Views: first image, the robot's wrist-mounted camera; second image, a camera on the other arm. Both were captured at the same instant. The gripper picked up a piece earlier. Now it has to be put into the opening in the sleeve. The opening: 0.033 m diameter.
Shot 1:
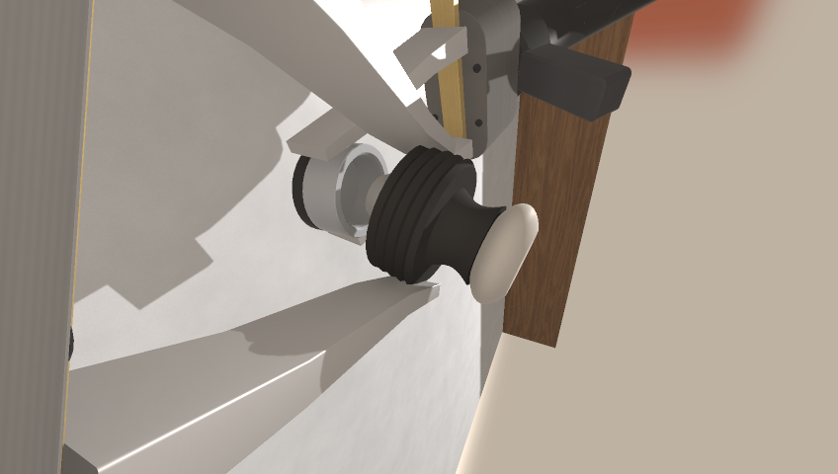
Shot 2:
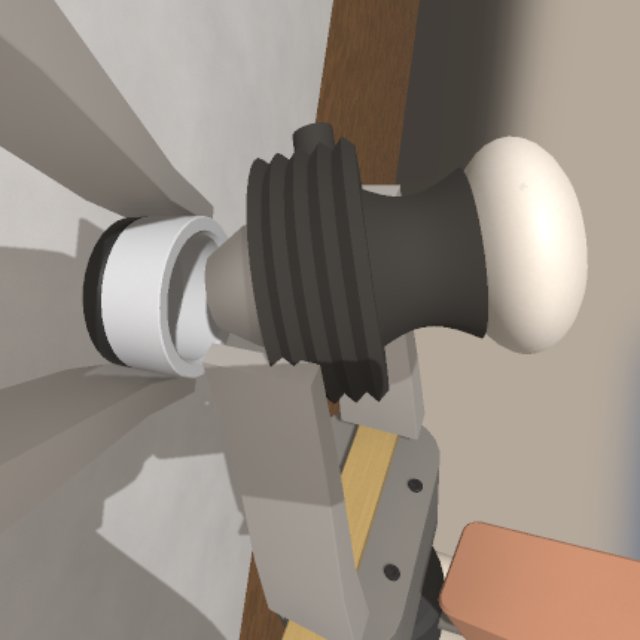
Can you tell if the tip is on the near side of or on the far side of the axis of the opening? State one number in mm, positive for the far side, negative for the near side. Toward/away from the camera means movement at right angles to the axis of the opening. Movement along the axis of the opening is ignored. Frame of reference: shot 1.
2.9

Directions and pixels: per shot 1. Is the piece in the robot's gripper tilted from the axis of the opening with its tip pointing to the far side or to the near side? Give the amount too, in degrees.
near side, 2.5°

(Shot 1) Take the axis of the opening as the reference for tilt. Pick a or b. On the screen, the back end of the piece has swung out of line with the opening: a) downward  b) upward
a

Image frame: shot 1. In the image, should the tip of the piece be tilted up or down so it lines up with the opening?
down
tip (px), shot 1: (378, 194)
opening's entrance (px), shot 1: (365, 192)
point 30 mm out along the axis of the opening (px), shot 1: (425, 201)
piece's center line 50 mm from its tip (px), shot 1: (478, 242)
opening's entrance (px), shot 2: (203, 298)
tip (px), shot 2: (218, 291)
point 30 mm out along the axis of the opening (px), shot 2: (320, 308)
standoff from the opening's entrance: 5.1 mm
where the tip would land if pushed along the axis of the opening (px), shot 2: (200, 290)
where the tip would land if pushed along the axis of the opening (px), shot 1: (368, 193)

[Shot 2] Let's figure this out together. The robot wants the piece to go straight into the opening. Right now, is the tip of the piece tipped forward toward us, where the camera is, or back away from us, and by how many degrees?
Forward toward us, 8.4 degrees.

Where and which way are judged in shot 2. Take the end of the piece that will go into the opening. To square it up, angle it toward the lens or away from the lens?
Away from the lens
